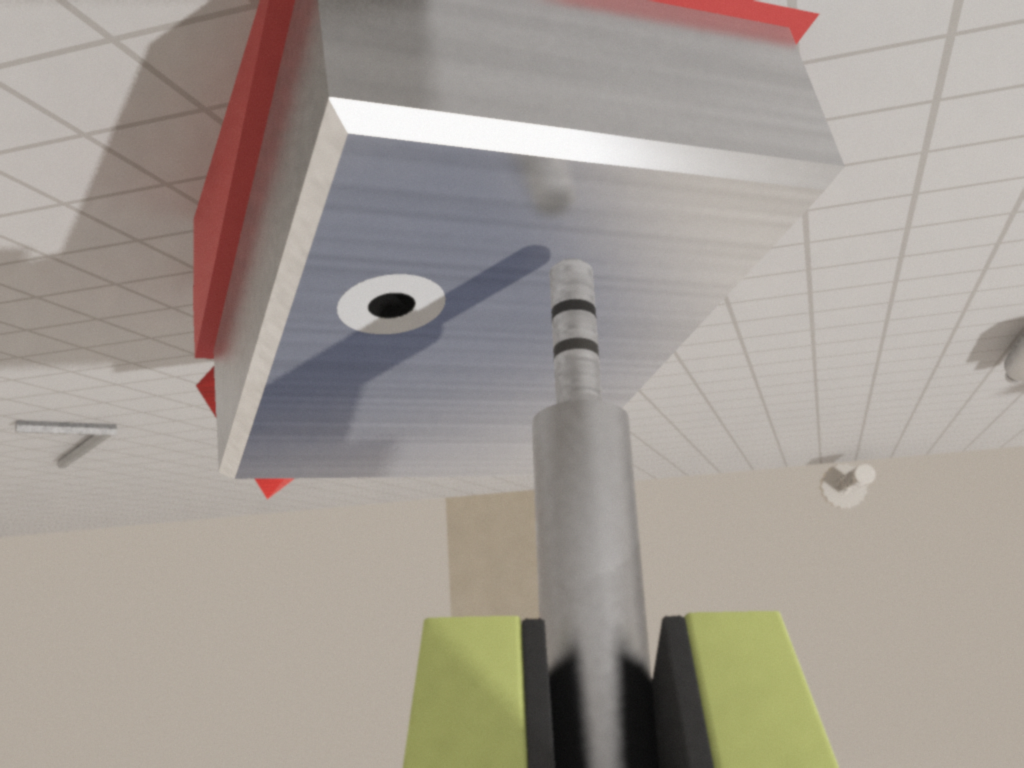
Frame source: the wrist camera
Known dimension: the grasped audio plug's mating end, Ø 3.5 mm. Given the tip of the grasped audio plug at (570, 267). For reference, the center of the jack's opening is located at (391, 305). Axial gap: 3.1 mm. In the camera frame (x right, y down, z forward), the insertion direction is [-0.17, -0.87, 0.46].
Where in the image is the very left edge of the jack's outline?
(367, 309)

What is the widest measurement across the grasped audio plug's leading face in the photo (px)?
30

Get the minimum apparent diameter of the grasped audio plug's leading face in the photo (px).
17

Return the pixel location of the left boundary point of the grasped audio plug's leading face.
(555, 267)

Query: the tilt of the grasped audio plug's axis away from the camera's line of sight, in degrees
56

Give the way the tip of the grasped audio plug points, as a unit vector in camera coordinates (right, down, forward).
[-0.02, -0.88, 0.47]

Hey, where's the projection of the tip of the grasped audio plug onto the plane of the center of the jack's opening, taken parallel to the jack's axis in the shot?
(563, 236)

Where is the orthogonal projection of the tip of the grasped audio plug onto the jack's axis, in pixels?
(395, 335)

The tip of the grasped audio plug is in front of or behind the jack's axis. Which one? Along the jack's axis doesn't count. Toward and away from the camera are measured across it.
in front

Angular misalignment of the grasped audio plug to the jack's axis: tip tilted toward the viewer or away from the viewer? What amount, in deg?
1° away

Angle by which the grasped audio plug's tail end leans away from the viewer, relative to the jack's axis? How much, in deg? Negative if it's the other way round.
-1
